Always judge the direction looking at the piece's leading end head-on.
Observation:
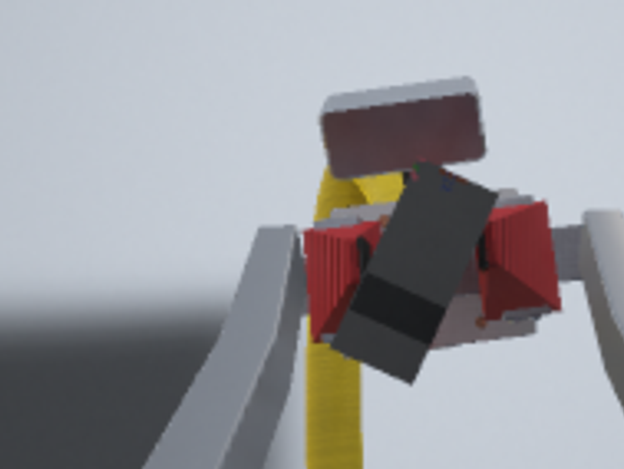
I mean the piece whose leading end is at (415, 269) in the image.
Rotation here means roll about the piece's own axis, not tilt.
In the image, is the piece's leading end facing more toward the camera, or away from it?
Toward

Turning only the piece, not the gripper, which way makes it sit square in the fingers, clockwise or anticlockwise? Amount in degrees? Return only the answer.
31.5 degrees anticlockwise
